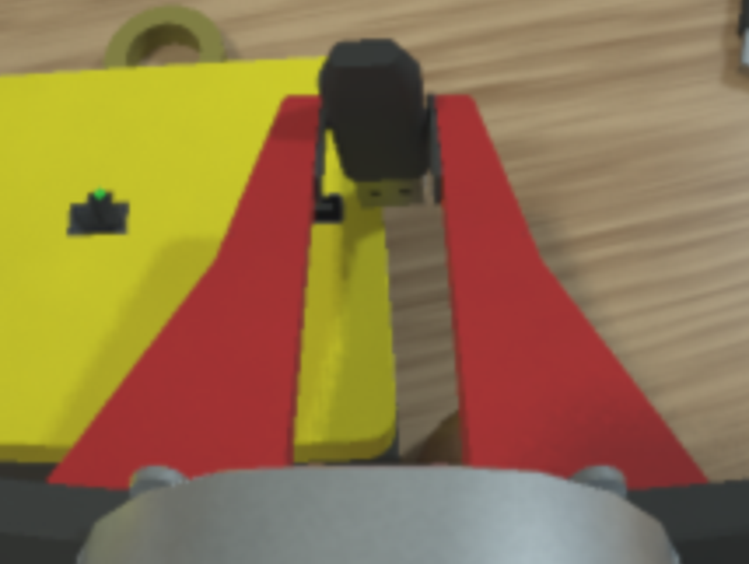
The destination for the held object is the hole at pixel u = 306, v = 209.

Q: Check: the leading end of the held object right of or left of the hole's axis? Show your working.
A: Tip at (393, 196), hole at (306, 209)
Gap along the axis ≈ 0.8 mm
Pushed straight in, it lands at (393, 198)
Its miss has a component of 87.3 px right
Scale that way ≈ 5.52 px/mm
Offset = 87.3 / 5.52 = 15.8 mm
So: Right

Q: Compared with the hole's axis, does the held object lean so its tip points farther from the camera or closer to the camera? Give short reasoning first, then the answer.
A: If it were straight, the held object would be seen about 26° from end-on
It's seen about 29° from end-on
Its tail end leans 29 - 26 = 3° farther from the camera, so its tip points closer to the camera
So: Closer

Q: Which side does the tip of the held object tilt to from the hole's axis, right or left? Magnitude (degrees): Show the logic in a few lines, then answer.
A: Tip at (393, 196)
30 mm back along its center line: (374, 103)
If it were straight, that would be at (394, 110)
The difference has a component of 19.4 px left
At about 6.51 px/mm, that's 19.4 / 6.51 = 3.0 mm
Its tail end leans asin(3.0 / 30) = 6° that way, so its tip points right
So: Right, 6 deg

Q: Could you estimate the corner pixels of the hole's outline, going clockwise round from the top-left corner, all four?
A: (272, 199), (340, 196), (341, 220), (273, 223)

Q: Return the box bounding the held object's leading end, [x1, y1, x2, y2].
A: [360, 183, 426, 208]

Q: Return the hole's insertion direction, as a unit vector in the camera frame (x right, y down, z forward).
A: [0.01, 0.52, 0.85]

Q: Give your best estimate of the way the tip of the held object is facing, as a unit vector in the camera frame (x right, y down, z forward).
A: [0.11, 0.56, 0.82]

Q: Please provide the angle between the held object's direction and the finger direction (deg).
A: 66 deg
